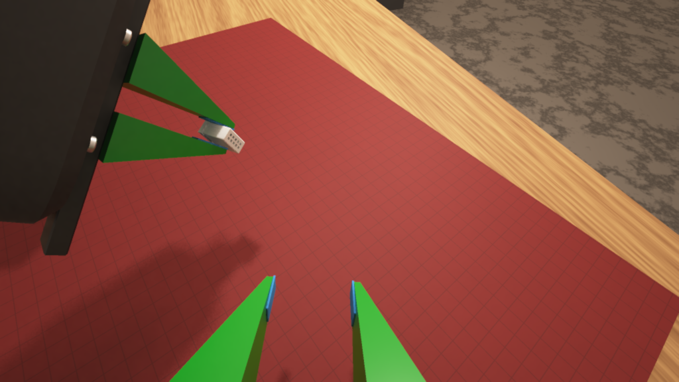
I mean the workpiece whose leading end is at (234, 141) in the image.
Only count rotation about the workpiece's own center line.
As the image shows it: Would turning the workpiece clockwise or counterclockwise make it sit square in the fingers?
counterclockwise

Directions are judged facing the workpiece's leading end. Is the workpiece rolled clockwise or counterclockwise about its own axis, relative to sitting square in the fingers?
clockwise

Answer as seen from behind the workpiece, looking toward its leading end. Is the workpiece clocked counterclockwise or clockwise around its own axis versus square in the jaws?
counterclockwise

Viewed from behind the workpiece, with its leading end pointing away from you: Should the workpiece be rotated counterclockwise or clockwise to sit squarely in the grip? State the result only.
clockwise
